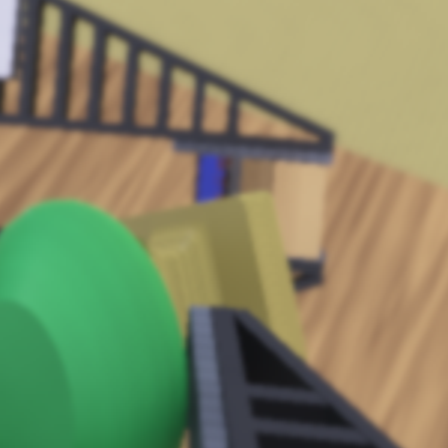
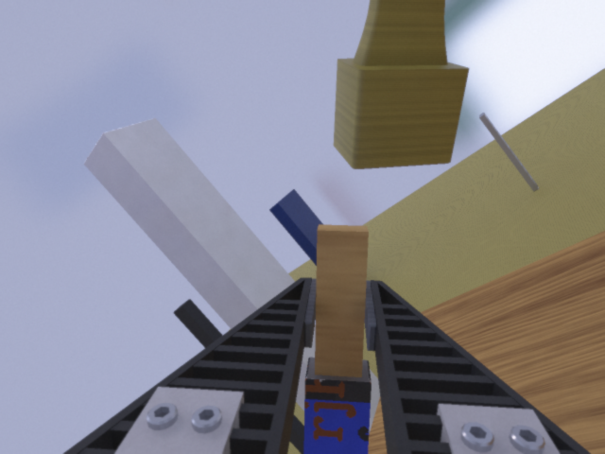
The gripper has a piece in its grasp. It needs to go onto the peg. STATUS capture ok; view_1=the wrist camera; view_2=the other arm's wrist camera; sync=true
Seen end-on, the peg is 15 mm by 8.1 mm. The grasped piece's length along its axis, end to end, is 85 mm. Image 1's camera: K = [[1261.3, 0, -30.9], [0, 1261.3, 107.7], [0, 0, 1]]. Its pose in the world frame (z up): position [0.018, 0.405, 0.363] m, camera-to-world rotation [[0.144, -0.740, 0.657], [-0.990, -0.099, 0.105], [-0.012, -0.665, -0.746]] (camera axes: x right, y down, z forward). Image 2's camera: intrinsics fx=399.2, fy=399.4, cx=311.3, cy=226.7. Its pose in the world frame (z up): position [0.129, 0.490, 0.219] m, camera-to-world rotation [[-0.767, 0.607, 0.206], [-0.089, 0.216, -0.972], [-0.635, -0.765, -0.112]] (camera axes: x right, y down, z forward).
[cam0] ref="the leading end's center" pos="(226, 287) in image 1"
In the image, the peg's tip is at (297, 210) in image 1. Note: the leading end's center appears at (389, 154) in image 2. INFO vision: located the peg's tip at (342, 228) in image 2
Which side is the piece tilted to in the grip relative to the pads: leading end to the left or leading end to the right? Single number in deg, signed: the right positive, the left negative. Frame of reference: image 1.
+17
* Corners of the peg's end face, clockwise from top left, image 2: (318, 224), (367, 225), (368, 231), (317, 230)
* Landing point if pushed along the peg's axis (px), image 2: (384, 239)
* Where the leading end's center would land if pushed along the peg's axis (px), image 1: (212, 271)
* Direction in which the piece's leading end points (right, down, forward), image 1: [0.39, 0.02, 0.92]

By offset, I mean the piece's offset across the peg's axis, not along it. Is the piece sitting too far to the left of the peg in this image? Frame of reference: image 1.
Yes

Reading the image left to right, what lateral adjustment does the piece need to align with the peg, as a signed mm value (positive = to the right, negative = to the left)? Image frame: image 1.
+13.5 mm
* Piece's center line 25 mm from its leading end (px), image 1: (187, 309)
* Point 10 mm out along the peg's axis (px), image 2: (343, 195)

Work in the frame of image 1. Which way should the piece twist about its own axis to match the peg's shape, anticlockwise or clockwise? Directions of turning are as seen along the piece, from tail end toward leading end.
Clockwise

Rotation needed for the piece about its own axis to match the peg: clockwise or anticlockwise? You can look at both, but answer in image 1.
Clockwise

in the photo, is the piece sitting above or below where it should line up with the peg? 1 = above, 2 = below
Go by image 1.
2

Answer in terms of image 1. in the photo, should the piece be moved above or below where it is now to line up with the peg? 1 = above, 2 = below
1

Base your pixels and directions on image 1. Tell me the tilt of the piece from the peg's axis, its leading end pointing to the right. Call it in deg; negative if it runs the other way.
+17

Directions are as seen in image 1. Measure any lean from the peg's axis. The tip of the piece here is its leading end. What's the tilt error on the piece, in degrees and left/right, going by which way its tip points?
17° right

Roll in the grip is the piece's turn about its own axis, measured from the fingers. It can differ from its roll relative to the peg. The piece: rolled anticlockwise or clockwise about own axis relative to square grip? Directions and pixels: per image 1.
Anticlockwise
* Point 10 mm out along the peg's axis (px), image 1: (307, 213)
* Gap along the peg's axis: 22.6 mm
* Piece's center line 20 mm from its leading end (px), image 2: (399, 71)
